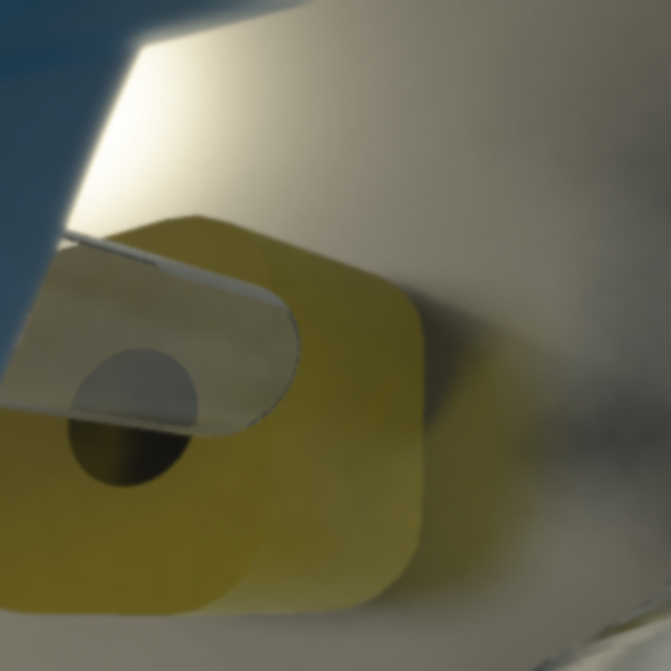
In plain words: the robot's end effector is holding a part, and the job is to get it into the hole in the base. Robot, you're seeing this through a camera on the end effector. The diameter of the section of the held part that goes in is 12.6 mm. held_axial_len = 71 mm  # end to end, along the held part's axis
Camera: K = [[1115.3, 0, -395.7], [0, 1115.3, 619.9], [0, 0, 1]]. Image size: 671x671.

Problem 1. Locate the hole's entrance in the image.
[129, 418]

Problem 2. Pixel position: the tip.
[225, 362]

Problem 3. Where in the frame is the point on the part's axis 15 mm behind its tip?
[122, 339]

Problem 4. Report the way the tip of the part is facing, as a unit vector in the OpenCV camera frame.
[0.83, -0.01, 0.56]

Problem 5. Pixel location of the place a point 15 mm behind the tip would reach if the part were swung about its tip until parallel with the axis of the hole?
[122, 339]

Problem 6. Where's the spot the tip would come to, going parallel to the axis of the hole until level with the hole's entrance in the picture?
[292, 376]

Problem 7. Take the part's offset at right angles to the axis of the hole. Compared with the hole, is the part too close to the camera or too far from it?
Too close

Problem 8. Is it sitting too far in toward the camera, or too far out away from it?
Too far in toward the camera
